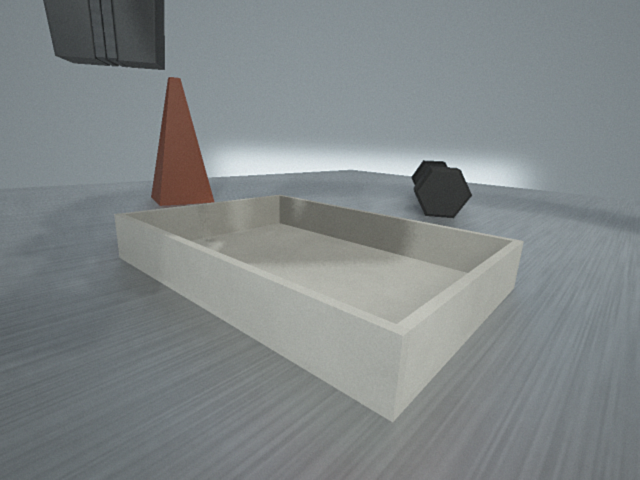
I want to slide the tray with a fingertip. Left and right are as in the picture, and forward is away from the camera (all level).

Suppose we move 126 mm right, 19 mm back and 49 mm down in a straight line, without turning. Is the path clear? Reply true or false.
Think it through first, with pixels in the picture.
Path of the gripper's tip: [113, 63] to [573, 271]
Height above the table: 89 mm to 40 mm
Nothing is in the way.
Answer: true
